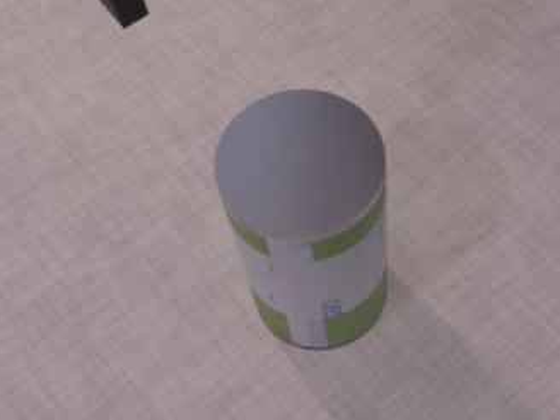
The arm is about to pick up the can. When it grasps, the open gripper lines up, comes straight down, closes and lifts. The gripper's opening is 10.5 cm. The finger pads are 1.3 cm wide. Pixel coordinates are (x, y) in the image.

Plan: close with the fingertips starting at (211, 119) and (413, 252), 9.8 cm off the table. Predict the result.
It's held firmly, and lifts cleanly.
